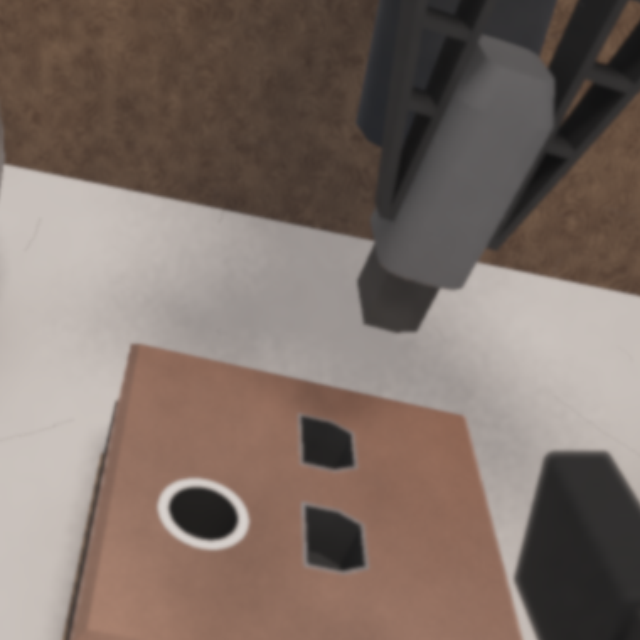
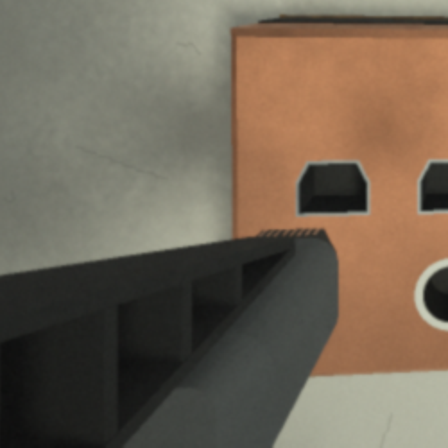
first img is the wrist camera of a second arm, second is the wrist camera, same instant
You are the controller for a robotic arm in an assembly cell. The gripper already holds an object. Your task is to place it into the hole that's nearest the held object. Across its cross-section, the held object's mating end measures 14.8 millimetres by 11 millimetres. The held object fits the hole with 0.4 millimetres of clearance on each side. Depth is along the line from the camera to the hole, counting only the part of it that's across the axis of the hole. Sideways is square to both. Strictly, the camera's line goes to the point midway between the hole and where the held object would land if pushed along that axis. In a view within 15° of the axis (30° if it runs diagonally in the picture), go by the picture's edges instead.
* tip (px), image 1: (386, 310)
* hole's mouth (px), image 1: (327, 444)
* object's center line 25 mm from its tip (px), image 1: (443, 196)
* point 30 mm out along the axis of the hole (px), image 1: (374, 336)
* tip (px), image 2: (293, 259)
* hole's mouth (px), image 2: (332, 188)
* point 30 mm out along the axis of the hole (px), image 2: (292, 238)
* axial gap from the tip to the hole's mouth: 38.0 mm
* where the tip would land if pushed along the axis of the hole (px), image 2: (344, 191)
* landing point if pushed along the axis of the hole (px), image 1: (324, 451)

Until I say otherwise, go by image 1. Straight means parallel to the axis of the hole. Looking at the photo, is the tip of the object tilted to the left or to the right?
To the left.

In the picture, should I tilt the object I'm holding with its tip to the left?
No

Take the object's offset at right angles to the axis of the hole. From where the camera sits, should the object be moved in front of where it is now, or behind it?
behind

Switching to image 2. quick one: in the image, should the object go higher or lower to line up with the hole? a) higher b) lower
a

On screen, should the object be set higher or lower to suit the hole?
higher

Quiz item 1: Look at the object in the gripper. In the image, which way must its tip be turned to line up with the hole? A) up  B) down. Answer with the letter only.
A

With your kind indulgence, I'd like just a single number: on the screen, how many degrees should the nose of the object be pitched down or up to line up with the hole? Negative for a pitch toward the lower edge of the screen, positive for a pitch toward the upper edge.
+3°
